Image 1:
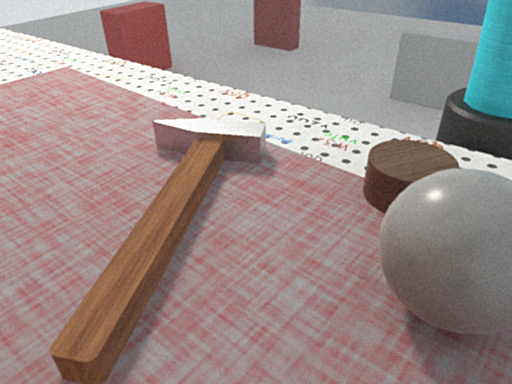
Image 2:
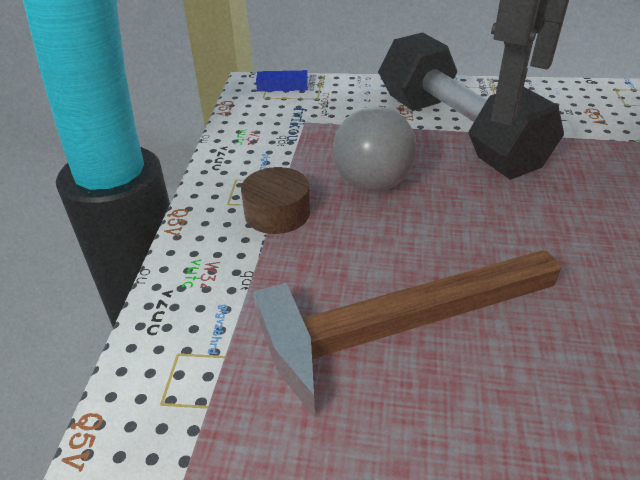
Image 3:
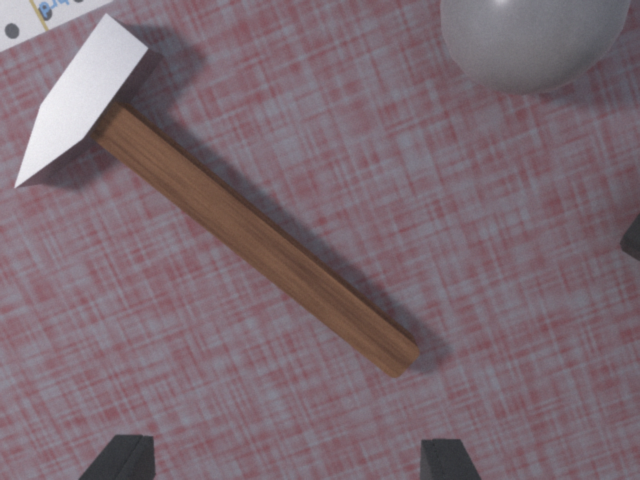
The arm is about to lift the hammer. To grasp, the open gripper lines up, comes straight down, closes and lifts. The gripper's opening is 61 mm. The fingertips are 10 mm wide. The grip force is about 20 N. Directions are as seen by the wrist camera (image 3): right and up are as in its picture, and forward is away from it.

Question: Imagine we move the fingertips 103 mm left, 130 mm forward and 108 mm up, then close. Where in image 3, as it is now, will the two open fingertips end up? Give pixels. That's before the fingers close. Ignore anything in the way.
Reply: (21, 115) and (149, 115)

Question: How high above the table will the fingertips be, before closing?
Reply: 15 mm

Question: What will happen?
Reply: It's held firmly, and lifts cleanly.

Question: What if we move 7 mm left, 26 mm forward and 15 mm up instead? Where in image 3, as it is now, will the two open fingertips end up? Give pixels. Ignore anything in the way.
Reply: (157, 365) and (376, 367)

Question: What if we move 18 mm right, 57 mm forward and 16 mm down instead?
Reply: (261, 433) and (443, 436)
